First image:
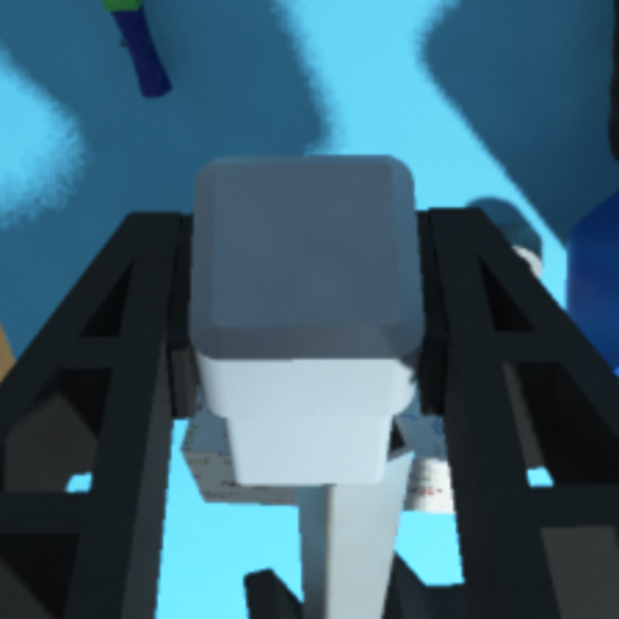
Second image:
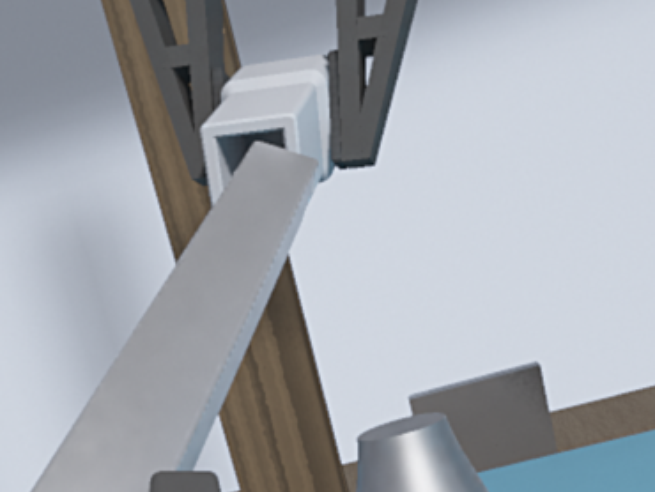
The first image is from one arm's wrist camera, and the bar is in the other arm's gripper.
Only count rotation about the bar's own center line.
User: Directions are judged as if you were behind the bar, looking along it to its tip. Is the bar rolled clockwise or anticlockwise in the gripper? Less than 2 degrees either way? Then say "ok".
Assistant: clockwise
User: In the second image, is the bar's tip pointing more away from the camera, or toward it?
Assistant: away
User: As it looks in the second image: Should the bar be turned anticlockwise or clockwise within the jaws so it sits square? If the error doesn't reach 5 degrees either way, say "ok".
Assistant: anticlockwise
